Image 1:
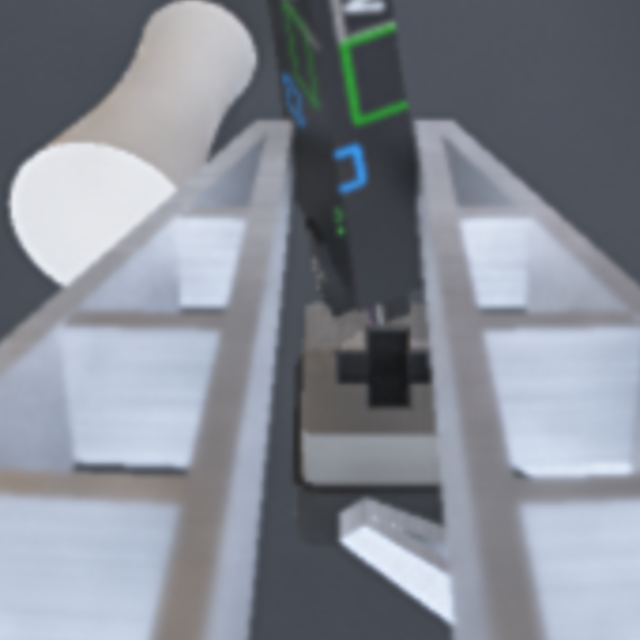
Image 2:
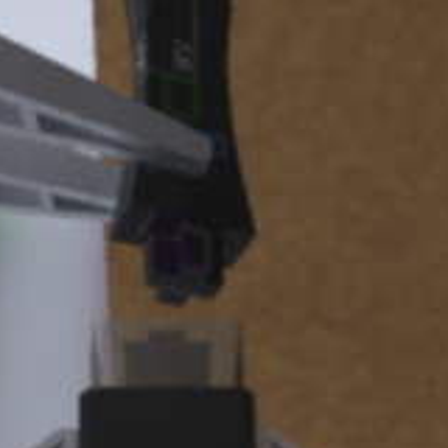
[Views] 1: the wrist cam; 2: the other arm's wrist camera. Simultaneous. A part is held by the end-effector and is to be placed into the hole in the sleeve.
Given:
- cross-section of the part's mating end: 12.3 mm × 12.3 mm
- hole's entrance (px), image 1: (388, 366)
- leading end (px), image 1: (373, 288)
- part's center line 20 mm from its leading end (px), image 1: (353, 167)
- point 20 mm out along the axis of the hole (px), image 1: (391, 257)
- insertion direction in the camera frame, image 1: [0.01, 0.81, 0.59]
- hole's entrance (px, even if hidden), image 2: (167, 349)
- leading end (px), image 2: (183, 286)
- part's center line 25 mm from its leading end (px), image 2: (181, 168)
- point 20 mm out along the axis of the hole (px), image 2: (167, 236)
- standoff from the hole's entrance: 11.8 mm
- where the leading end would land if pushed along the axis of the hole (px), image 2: (184, 355)
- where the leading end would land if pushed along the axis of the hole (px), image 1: (372, 350)
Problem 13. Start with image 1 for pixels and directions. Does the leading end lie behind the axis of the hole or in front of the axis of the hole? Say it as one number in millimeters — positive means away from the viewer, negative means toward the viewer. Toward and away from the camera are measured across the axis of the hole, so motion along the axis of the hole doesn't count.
2.5
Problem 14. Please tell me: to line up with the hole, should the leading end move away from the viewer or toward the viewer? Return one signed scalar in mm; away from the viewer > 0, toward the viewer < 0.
-2.5
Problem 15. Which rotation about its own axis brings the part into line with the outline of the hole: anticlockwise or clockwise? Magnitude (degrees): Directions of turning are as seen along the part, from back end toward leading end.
23 degrees clockwise
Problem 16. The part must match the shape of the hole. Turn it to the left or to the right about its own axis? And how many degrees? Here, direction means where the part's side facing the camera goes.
23 degrees left
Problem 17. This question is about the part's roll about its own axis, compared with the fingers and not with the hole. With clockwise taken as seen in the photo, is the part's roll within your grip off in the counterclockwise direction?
Yes
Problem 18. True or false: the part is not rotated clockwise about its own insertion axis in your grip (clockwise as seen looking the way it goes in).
True
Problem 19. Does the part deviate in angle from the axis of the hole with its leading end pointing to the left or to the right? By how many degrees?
7 degrees right
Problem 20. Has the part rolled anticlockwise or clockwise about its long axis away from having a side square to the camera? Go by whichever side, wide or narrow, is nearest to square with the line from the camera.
anticlockwise
